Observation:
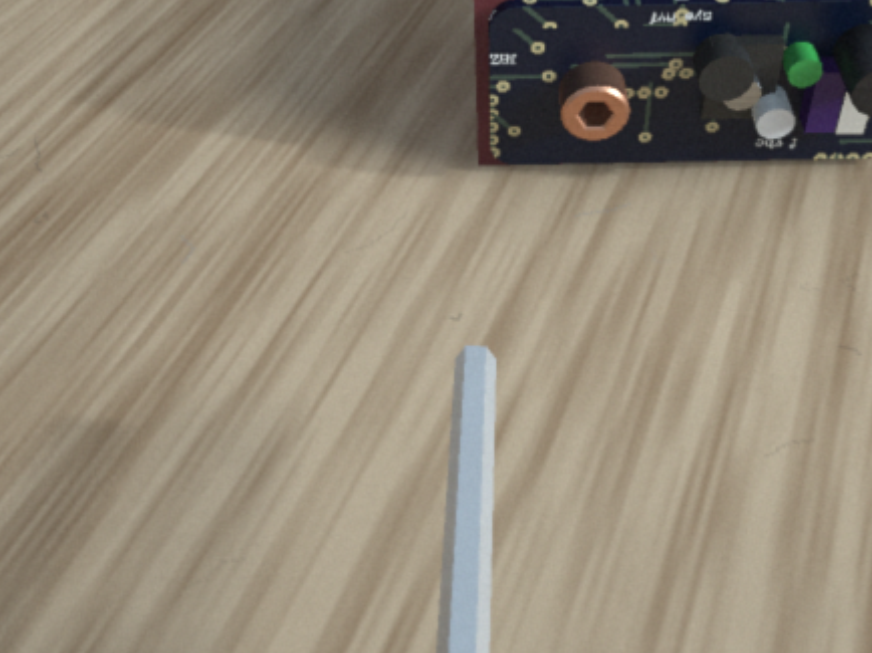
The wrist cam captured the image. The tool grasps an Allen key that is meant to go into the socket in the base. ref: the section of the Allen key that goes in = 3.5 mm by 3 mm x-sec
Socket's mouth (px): (595,115)
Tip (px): (475,357)
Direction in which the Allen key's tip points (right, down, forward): [0.04, -0.60, 0.80]
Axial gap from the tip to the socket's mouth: 40.4 mm
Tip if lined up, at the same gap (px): (633,394)
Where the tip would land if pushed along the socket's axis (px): (474,80)
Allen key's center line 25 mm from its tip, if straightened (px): (476,635)
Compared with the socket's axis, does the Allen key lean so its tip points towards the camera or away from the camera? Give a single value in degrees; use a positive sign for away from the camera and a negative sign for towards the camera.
6
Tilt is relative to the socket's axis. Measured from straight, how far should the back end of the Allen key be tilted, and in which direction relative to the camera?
6°, away from the camera
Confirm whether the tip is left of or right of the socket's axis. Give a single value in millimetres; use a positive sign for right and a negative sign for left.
-13.4
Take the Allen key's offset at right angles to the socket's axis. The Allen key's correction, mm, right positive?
13.4 mm
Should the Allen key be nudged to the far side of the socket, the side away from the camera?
Yes
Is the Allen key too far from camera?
No
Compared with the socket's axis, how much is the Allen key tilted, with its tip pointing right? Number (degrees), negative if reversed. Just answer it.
1
